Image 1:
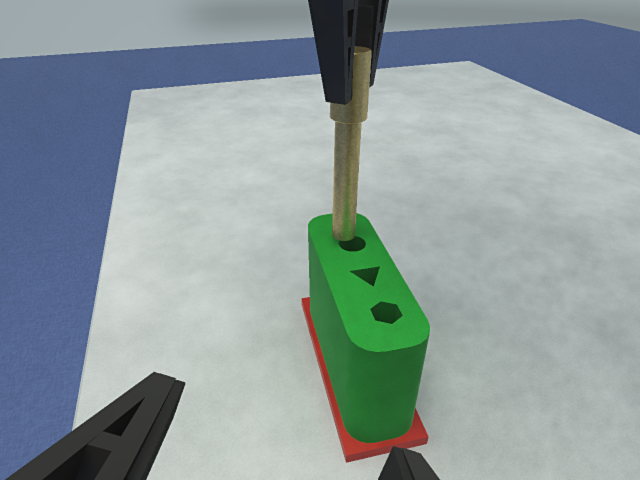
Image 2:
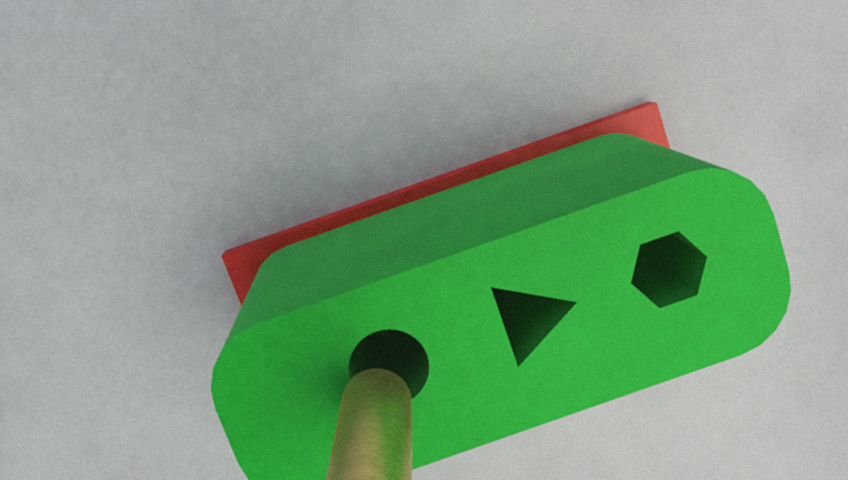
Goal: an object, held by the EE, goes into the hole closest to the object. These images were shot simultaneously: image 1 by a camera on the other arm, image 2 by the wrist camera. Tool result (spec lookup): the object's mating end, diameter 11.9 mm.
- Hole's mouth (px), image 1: (352, 243)
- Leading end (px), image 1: (343, 234)
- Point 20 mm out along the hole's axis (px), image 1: (353, 210)
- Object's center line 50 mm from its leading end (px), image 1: (347, 141)
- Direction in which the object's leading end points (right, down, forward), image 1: [-0.01, 0.84, 0.54]
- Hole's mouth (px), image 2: (389, 368)
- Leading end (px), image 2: (376, 401)
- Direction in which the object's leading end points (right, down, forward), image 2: [-0.01, -0.19, 0.98]
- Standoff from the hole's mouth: 3.7 mm
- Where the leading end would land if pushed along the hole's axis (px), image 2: (376, 394)
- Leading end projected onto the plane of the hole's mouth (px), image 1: (343, 240)
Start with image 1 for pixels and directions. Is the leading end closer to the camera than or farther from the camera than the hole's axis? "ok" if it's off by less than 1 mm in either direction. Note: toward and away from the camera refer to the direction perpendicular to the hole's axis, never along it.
Farther
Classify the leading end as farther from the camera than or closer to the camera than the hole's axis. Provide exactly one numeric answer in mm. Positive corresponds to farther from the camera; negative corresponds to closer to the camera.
+2.4
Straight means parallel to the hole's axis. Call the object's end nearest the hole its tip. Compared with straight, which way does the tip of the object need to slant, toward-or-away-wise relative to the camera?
Away from the camera
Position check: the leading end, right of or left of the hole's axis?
Left
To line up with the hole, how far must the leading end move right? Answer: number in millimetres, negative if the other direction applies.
+4.6
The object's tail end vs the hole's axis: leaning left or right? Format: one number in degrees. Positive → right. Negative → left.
+1
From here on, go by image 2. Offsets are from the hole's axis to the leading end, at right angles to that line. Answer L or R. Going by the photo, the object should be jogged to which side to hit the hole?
R
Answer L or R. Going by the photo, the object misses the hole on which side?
L
